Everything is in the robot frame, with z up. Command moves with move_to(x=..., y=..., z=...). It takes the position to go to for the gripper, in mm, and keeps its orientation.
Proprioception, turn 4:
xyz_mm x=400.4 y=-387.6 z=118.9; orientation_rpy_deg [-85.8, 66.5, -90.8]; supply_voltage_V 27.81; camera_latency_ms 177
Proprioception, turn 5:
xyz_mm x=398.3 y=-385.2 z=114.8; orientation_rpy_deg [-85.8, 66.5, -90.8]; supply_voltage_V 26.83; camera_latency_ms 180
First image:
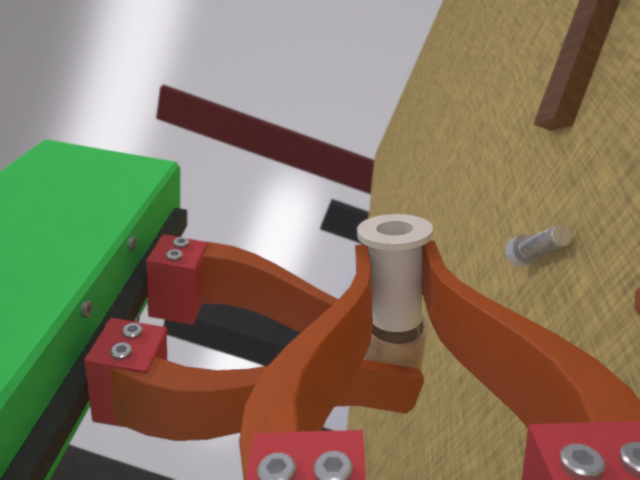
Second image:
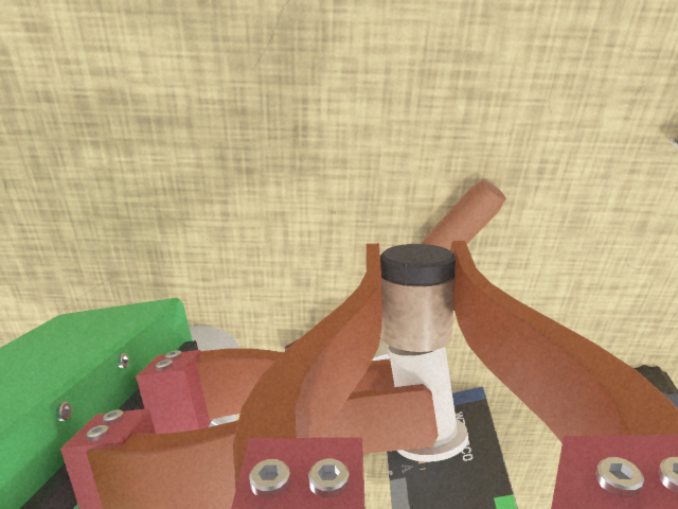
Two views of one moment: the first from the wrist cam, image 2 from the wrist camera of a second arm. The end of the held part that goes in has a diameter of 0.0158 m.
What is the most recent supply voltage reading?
26.83 V
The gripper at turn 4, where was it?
x=400.4 y=-387.6 z=118.9
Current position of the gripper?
x=398.3 y=-385.2 z=114.8
